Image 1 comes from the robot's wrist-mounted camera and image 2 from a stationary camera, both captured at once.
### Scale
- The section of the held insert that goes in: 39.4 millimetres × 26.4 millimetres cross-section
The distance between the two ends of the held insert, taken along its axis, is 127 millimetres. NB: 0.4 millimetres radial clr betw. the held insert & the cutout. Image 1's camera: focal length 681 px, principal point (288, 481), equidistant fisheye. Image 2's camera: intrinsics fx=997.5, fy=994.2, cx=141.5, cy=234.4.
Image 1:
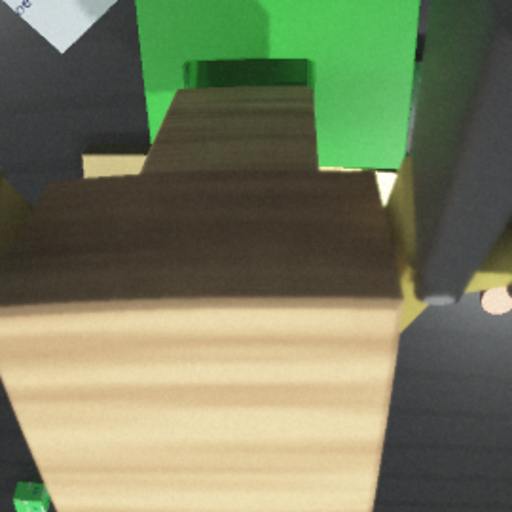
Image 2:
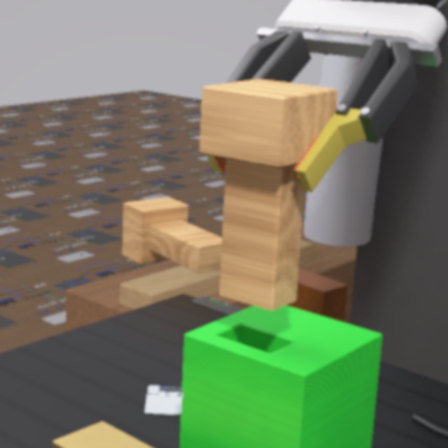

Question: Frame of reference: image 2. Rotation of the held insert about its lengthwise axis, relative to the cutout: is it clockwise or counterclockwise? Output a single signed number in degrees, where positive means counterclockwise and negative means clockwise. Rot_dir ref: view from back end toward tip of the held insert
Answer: 0
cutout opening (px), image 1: (249, 98)
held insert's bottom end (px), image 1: (244, 127)
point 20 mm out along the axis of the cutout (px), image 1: (246, 119)
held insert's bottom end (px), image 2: (257, 297)
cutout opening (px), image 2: (255, 337)
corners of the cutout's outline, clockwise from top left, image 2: (215, 334), (241, 323), (295, 340), (269, 352)
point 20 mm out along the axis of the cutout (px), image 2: (257, 306)
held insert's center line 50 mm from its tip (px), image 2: (262, 217)
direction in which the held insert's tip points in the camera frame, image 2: [-0.03, 0.96, 0.27]
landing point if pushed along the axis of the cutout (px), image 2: (254, 337)
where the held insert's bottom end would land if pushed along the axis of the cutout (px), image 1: (249, 98)
